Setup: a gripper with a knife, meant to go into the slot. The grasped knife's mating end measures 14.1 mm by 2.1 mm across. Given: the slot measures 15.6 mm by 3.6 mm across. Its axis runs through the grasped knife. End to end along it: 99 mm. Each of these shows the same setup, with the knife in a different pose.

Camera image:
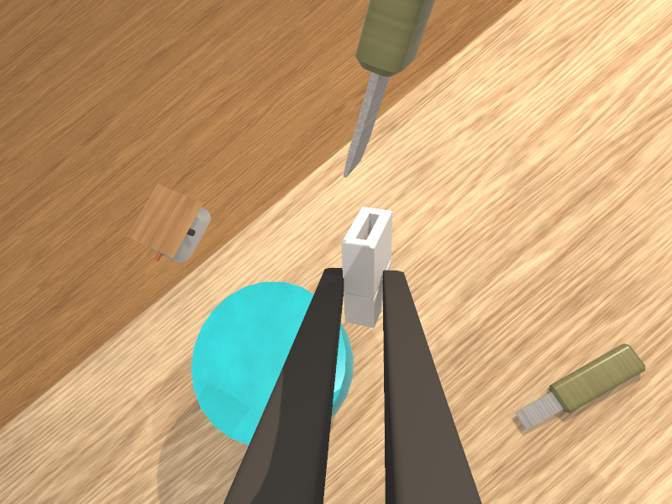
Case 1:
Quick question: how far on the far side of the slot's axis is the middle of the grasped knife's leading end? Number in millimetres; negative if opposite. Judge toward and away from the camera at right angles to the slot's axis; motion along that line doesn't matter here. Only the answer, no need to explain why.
1.0
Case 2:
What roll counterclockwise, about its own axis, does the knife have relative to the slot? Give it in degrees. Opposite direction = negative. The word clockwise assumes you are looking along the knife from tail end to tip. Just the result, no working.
-1
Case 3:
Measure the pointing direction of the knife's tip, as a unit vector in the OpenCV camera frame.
[-0.24, 0.75, 0.61]

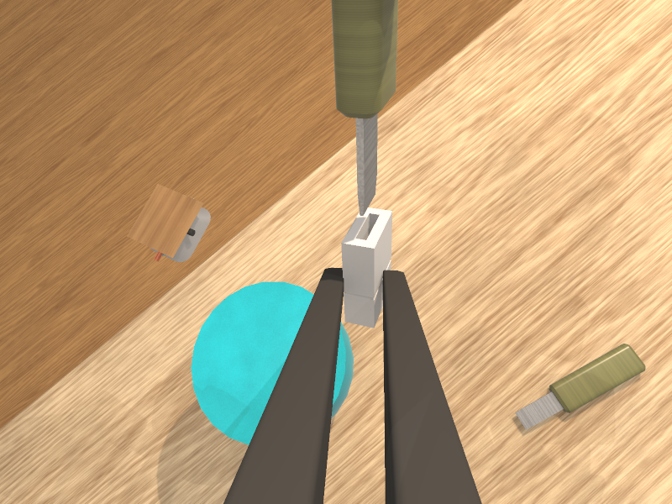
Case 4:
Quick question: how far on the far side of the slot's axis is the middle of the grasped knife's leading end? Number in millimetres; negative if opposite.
0.0
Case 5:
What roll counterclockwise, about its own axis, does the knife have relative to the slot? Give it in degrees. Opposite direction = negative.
0
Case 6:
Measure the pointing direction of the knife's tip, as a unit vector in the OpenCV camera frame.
[0.05, 0.80, 0.59]

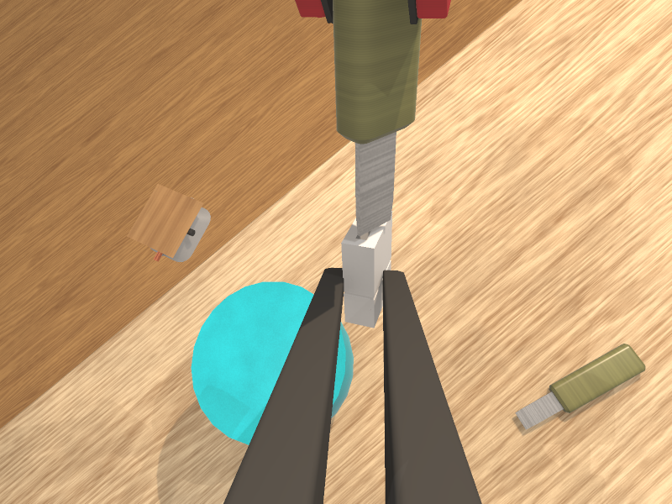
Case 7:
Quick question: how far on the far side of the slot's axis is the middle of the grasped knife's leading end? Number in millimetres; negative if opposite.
-4.6
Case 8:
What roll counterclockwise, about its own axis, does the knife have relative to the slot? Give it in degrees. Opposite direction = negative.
-29
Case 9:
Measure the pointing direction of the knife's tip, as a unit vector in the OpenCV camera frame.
[0.03, 0.80, 0.59]

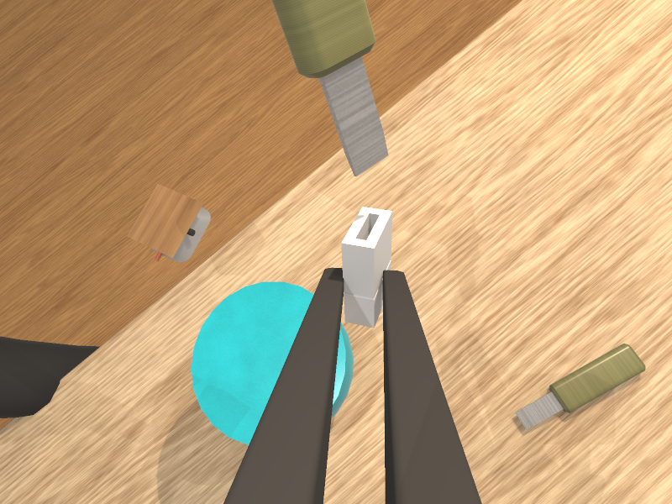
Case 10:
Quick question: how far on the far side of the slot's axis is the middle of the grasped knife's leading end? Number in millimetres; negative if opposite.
4.5
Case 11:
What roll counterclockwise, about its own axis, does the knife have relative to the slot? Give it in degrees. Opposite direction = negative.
-33
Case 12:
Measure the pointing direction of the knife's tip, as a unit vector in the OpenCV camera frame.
[0.32, 0.78, 0.53]

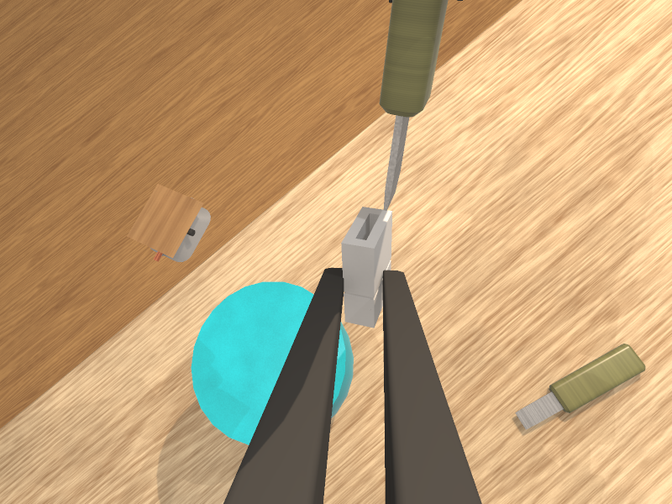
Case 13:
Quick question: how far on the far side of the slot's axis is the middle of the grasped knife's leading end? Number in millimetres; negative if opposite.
7.5
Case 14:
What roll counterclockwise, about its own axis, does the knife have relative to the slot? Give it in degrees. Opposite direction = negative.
2
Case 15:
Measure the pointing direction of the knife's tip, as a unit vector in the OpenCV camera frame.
[-0.08, 0.82, 0.57]

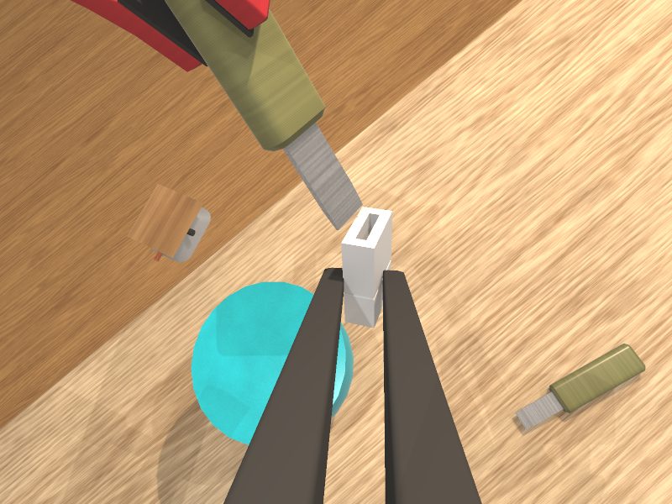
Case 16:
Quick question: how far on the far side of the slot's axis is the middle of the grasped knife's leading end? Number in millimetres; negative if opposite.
1.6
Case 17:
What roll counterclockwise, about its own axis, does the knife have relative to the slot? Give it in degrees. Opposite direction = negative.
-21
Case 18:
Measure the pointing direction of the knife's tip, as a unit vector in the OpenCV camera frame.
[0.50, 0.76, 0.41]

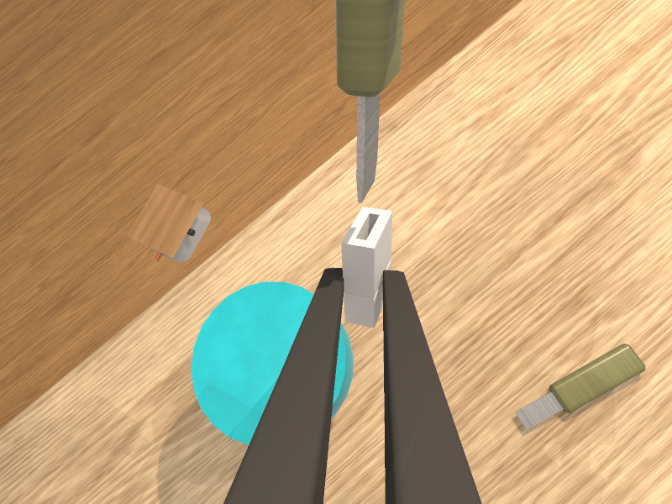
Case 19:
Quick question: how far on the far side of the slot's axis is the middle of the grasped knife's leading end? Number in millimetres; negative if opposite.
-5.2
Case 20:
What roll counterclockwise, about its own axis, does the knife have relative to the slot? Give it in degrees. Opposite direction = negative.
0
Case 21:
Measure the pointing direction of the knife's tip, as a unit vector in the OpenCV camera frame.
[0.01, 0.80, 0.60]

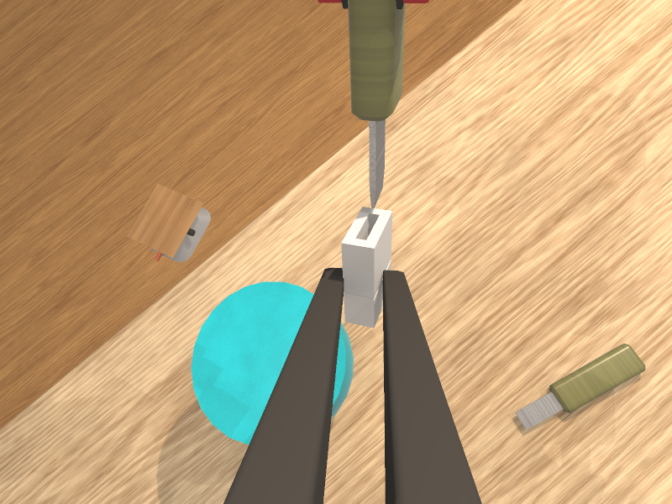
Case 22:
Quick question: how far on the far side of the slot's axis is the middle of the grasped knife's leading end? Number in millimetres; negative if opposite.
14.0
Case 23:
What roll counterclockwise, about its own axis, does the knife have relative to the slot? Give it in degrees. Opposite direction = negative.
3
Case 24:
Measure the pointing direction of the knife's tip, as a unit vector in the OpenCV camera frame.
[0.05, 0.79, 0.62]
